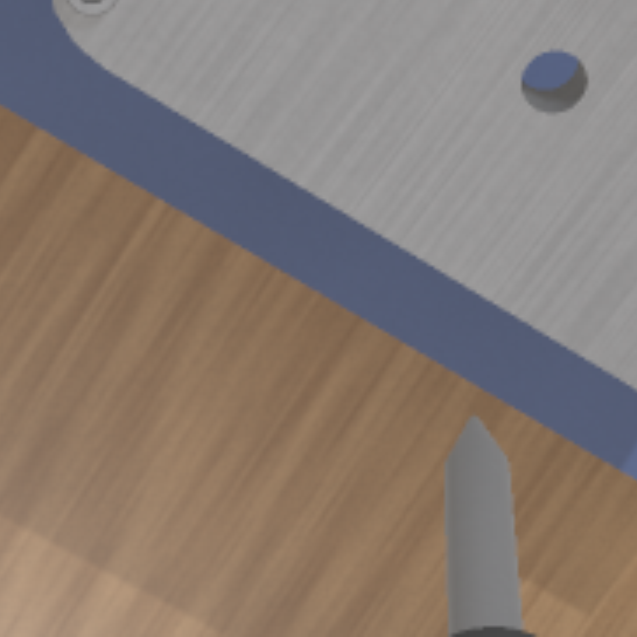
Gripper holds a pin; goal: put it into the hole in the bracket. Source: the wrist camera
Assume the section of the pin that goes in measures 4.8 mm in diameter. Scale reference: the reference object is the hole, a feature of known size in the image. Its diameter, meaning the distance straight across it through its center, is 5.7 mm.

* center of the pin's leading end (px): (473, 419)
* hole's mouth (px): (554, 82)
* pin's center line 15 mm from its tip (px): (480, 532)
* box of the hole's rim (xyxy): [520, 50, 587, 113]
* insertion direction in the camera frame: [-0.14, -0.26, 0.96]
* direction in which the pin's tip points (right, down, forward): [-0.07, -0.24, 0.97]
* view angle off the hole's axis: 24°
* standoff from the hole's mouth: 23.0 mm
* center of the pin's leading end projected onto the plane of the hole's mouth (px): (446, 276)
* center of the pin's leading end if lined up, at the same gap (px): (596, 202)
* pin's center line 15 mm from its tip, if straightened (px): (496, 536)

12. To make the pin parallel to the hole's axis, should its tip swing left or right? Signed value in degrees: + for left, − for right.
4

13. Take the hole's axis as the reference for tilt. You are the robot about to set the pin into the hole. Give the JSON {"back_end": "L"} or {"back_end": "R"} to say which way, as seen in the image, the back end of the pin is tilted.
{"back_end": "L"}

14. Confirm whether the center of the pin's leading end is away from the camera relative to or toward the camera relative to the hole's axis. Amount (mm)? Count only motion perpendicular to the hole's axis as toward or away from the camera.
14.8 mm away

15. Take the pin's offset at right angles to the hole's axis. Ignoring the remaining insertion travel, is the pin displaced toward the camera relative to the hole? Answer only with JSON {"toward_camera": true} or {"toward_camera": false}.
{"toward_camera": false}

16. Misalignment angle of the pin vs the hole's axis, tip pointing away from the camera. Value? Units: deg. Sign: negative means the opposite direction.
2

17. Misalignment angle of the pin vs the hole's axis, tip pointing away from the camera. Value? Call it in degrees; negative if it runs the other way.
2
